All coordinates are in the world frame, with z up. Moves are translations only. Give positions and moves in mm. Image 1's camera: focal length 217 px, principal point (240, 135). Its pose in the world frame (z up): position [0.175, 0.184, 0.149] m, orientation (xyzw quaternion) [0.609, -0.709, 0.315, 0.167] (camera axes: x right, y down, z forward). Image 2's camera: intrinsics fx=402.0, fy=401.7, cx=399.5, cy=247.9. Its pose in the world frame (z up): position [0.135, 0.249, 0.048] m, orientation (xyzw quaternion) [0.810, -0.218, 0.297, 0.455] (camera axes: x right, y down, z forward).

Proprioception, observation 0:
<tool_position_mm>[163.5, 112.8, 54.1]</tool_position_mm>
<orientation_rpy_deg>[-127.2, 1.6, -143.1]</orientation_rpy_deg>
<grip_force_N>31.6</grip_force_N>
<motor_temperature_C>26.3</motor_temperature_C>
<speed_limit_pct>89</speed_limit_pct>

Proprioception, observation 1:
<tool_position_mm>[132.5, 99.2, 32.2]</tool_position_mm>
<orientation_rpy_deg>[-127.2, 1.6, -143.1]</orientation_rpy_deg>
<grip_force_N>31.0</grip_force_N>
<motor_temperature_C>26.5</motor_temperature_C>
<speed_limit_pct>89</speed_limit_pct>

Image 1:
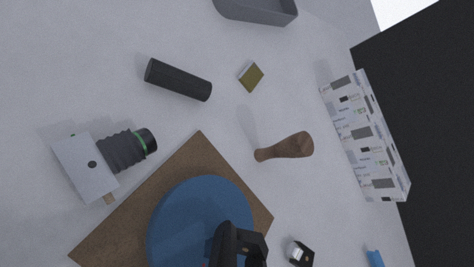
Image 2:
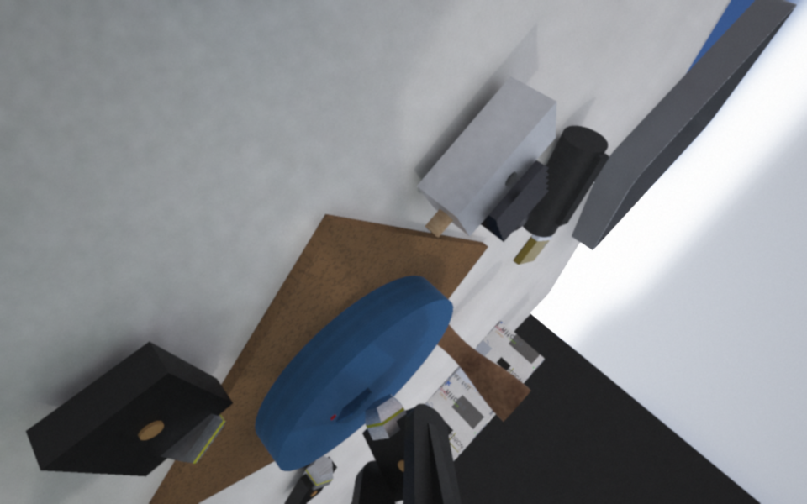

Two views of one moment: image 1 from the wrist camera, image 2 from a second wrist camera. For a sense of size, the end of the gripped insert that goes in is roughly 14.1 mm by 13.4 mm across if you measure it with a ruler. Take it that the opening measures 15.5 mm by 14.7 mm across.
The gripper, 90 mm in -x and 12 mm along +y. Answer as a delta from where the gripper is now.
[-90.0, 12.0, 0.0]
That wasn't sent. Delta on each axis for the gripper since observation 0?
[-31.0, -13.6, -21.9]
